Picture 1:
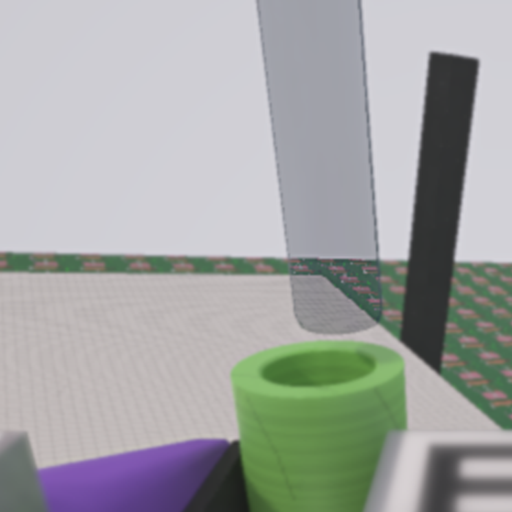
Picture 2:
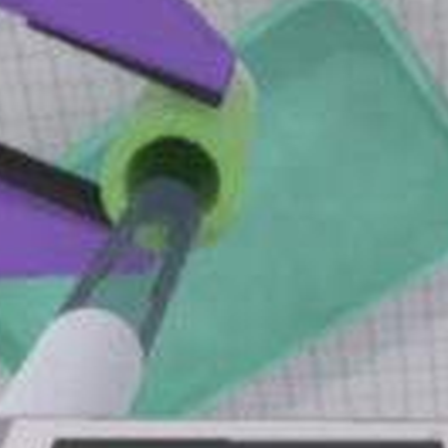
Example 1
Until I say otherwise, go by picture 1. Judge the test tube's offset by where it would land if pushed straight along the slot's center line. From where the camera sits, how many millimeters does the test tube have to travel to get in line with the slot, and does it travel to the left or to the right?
2.3 mm, to the left

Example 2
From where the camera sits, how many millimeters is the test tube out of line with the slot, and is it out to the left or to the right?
2.3 mm, to the right

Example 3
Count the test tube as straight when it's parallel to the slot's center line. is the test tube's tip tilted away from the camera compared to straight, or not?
yes
